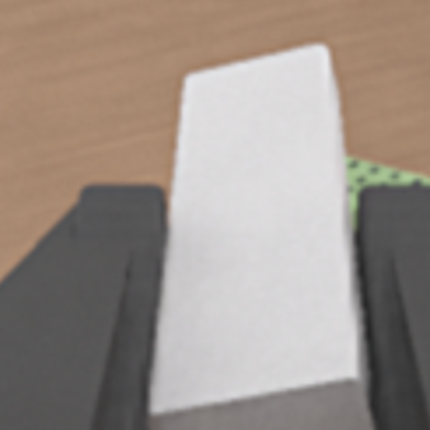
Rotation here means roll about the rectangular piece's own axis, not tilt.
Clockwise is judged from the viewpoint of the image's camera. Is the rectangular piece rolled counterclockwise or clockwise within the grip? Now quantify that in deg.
14.5° counterclockwise
